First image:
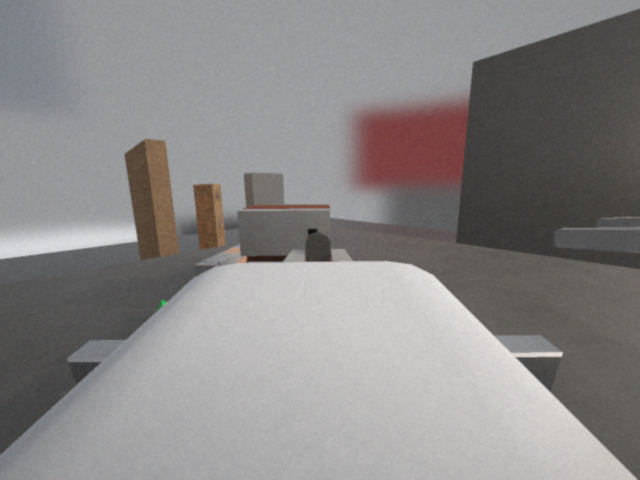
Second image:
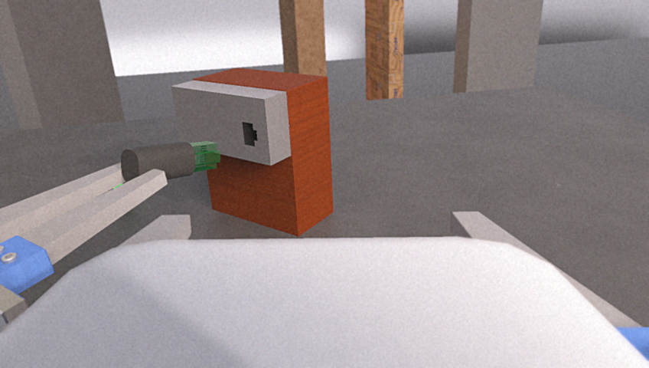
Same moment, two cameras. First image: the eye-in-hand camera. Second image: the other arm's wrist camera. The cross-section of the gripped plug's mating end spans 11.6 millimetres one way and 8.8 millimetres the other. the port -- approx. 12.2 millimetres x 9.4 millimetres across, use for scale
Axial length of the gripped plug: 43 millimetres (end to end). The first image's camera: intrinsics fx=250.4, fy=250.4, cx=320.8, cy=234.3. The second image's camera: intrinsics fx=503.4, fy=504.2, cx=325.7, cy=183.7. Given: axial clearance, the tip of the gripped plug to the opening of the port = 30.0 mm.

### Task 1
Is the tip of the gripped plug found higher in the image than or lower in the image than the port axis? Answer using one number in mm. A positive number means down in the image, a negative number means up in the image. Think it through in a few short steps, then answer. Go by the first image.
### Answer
Tip at [319, 245], port at [312, 236]
Gap along the axis ≈ 30.0 mm
Pushed straight in, it lands at [319, 236]
Its miss has a component of 0.2 px down in the image
Scale that way ≈ 1.3 px/mm
Offset = 0.2 / 1.3 = 0.2 mm
Final answer: 0.2
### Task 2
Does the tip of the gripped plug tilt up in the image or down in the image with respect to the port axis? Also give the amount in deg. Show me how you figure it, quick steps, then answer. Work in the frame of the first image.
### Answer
Tip at [319, 245]
30 mm back along its center line: [318, 247]
If it were straight, that would be at [318, 259]
The difference has a component of 11.2 px up in the image
At about 1.87 px/mm, that's 11.2 / 1.87 = 6.0 mm
Its tail end leans asin(6.0 / 30) = 12° that way, so its tip points down in the image
Final answer: down, 12°
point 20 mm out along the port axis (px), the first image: [311, 242]
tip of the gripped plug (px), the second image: [212, 154]
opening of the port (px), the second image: [248, 134]
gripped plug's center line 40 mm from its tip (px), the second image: [136, 165]
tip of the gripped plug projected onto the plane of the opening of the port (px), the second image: [256, 136]
